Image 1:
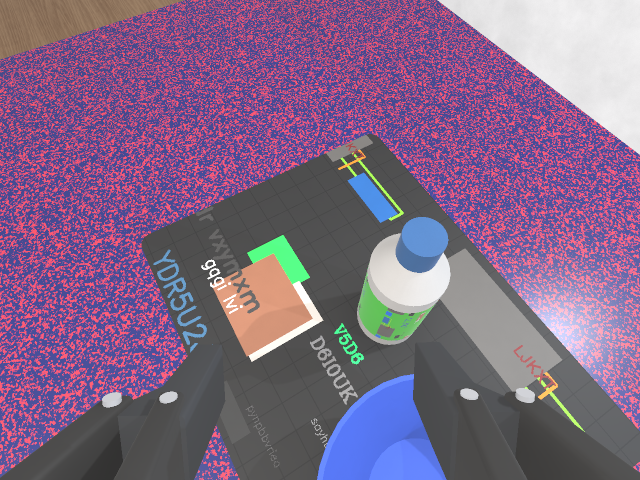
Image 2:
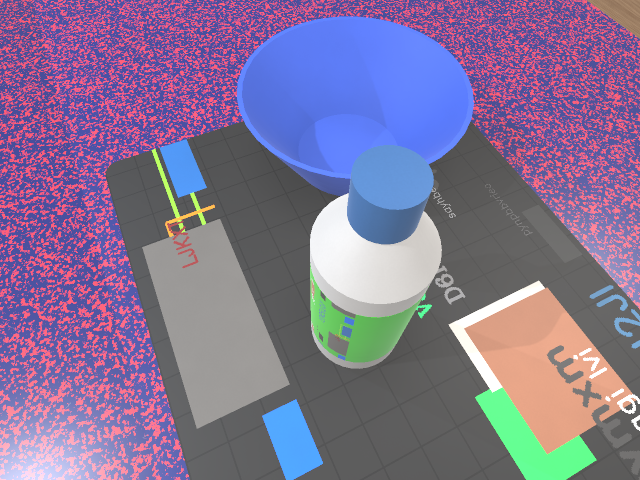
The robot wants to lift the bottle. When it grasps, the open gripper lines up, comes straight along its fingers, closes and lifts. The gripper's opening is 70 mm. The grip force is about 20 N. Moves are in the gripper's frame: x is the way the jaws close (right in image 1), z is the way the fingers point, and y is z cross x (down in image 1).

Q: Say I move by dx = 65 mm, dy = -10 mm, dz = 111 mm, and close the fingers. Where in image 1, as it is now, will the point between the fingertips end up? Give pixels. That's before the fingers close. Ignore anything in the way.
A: (418, 266)

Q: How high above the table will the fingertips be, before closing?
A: 129 mm

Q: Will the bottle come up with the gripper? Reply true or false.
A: true

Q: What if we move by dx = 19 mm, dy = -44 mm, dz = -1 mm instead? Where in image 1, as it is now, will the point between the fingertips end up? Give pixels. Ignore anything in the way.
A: (374, 257)

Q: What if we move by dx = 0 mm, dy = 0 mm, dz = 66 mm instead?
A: (318, 307)

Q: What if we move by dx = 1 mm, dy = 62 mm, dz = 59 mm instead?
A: (321, 418)

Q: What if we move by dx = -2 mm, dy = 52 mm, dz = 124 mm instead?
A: (315, 347)

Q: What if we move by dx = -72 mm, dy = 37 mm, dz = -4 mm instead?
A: (127, 470)

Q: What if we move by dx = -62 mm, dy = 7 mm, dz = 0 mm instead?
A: (152, 391)

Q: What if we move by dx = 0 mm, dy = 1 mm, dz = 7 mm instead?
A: (318, 365)

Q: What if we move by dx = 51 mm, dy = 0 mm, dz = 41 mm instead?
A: (426, 326)
